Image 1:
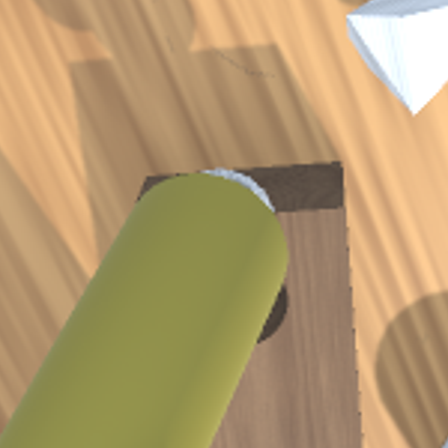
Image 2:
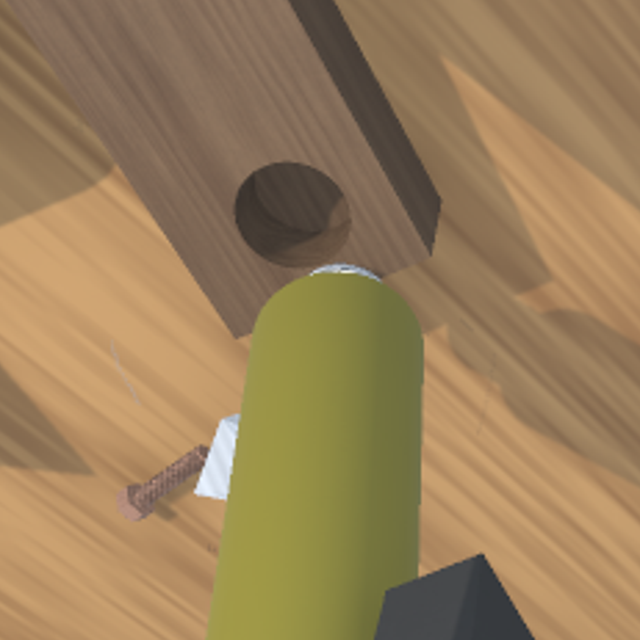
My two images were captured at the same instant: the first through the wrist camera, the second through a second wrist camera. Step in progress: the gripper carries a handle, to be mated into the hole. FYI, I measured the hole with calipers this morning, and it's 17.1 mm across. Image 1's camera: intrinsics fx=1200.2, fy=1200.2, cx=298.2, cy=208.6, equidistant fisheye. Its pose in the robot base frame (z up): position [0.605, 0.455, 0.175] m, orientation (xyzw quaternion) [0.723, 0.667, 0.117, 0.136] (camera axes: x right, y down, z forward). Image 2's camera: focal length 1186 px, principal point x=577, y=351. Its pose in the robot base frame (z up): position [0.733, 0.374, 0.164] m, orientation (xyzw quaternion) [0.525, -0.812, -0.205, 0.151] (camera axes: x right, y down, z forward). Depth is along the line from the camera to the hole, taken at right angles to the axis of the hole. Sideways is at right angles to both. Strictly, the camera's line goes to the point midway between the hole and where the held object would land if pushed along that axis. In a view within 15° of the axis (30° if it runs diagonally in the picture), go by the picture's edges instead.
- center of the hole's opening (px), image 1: x=234, y=300
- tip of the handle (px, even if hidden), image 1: x=223, y=215
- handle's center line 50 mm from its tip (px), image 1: x=140, y=376
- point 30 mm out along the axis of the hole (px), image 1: x=221, y=392
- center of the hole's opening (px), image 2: x=293, y=216
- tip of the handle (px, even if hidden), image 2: x=342, y=309
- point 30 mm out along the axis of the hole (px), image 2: x=250, y=309
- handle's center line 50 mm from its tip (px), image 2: x=326, y=484
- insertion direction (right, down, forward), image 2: [-0.03, -0.49, 0.87]
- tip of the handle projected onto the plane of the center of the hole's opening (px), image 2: x=344, y=302
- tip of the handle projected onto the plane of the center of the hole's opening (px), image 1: x=224, y=209
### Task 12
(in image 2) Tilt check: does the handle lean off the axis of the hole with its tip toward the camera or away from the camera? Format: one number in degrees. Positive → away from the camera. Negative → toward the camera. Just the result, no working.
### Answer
5.8
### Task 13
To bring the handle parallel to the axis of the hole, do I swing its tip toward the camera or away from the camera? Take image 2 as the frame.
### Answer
toward
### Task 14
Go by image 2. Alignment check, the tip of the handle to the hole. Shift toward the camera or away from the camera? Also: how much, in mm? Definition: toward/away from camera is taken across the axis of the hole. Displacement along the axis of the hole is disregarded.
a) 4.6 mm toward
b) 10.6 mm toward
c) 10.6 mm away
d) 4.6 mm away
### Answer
b
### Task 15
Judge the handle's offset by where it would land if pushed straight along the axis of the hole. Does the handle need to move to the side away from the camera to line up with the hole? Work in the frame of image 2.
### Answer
No
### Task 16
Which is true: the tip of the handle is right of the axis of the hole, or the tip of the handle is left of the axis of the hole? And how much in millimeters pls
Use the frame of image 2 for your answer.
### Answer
right, 11.5 mm
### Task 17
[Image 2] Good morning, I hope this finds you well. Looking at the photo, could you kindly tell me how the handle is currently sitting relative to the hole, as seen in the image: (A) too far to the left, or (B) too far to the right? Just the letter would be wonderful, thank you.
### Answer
B
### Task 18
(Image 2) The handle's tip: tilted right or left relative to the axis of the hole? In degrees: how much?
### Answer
left, 4.4 deg
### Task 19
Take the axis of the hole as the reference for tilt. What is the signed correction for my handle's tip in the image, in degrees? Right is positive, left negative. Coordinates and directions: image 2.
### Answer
4.4°
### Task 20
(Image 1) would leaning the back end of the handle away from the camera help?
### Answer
no
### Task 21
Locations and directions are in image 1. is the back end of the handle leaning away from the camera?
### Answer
yes
